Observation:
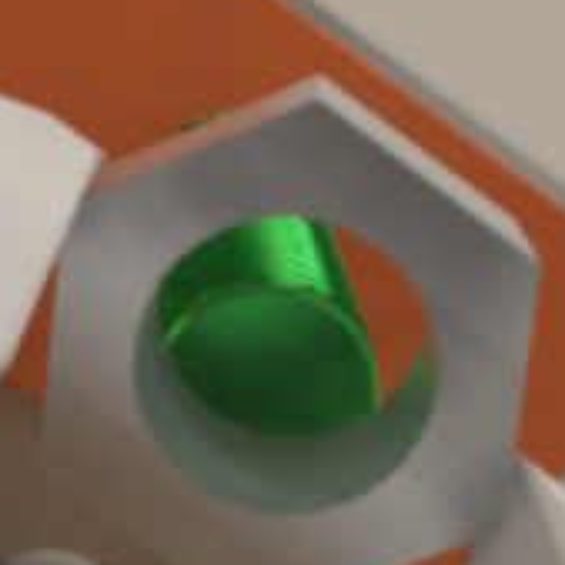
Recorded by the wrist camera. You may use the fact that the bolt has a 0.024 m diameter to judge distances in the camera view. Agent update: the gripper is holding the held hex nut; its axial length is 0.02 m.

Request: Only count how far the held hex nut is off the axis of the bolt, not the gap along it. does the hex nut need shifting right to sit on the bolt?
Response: no

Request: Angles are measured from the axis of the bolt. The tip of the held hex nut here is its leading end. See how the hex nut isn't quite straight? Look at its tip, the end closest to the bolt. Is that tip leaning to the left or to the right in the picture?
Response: Right

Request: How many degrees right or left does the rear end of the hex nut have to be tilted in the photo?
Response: 5° right.

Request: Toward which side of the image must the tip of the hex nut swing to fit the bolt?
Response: Left

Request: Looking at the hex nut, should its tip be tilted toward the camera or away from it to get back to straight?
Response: toward

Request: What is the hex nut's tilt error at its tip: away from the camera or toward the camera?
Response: The tip is off by 6° away from the camera.

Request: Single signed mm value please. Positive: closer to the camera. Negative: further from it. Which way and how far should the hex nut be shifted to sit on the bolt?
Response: -10.6

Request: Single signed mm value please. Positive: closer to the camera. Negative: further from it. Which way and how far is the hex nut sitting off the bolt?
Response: 10.6
